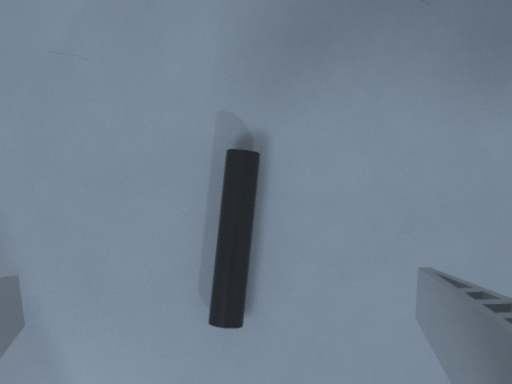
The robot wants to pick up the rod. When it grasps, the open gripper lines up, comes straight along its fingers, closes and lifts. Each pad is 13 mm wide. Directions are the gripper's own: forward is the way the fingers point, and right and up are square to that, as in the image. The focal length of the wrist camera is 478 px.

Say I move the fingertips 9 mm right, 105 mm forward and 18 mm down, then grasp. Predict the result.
It's held firmly, and lifts cleanly.
